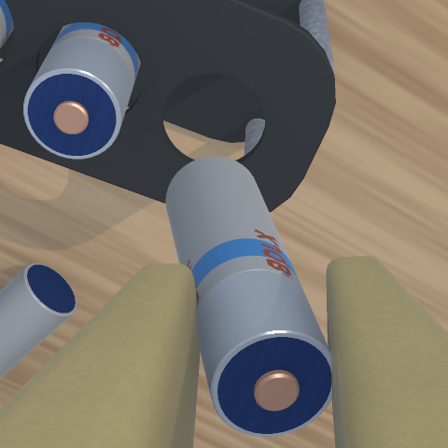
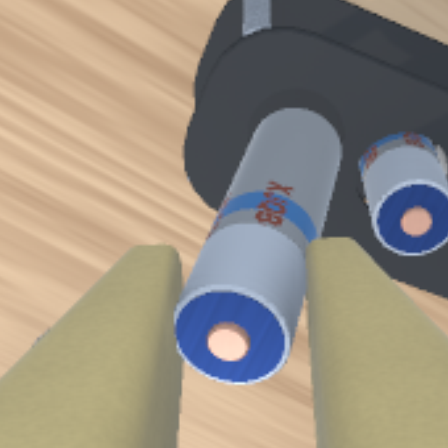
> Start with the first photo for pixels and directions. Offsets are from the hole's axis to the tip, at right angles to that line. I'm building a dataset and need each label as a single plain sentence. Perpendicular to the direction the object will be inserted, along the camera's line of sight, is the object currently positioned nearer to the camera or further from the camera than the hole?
It is positioned further from the camera.
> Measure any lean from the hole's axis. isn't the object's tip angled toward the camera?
no
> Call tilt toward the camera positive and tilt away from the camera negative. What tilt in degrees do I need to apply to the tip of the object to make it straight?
+4°
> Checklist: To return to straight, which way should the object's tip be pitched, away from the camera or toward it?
The tip should be pitched 4° toward the camera.
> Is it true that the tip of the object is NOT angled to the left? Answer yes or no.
no
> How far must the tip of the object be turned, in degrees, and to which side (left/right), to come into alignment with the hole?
10 degrees, right
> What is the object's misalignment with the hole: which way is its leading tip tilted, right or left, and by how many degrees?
Left, 10 degrees
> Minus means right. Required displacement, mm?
1.2 mm
